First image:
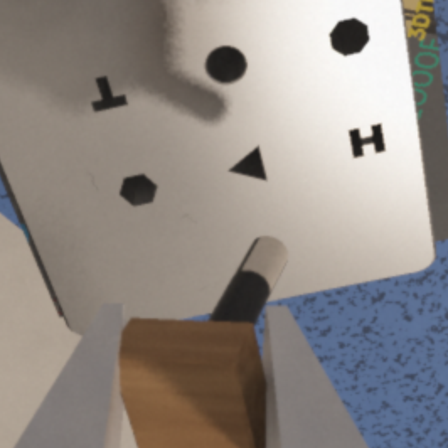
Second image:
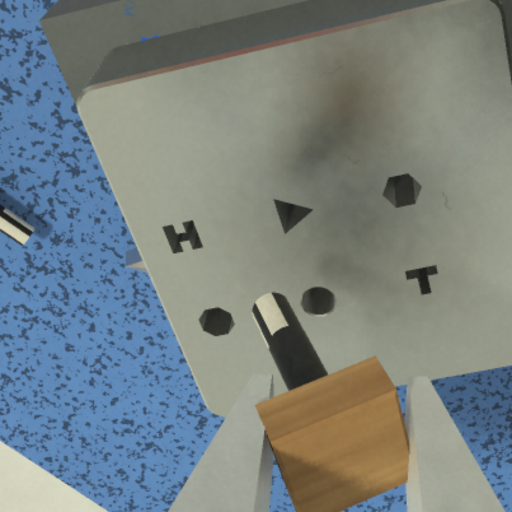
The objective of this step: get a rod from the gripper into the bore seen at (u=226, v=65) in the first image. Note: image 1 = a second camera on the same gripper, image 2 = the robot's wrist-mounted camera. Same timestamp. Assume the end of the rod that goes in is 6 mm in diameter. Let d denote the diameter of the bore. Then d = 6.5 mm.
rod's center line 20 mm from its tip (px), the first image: (226, 332)
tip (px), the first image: (269, 252)
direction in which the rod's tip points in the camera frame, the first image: [0.34, -0.52, 0.78]
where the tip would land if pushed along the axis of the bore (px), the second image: (283, 220)
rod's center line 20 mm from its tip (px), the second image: (310, 385)
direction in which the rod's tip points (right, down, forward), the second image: [-0.35, -0.53, 0.77]
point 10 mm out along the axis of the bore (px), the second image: (316, 332)
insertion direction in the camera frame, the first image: [-0.02, -0.56, 0.83]
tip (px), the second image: (270, 308)

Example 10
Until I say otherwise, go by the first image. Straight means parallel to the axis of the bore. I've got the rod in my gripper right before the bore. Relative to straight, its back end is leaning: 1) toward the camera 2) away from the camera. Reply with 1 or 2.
1

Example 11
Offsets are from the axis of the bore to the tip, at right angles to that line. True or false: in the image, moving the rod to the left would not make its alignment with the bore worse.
True
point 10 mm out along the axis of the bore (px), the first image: (227, 91)

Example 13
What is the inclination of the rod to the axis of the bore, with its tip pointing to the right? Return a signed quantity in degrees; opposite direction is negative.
20.5

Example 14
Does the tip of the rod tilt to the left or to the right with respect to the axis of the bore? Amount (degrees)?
20.5 degrees right

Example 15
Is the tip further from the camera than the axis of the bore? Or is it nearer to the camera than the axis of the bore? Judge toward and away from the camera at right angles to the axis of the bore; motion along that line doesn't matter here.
further
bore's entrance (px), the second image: (318, 301)
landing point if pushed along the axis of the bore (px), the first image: (258, 160)

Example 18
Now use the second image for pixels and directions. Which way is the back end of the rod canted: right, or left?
It's canted right.
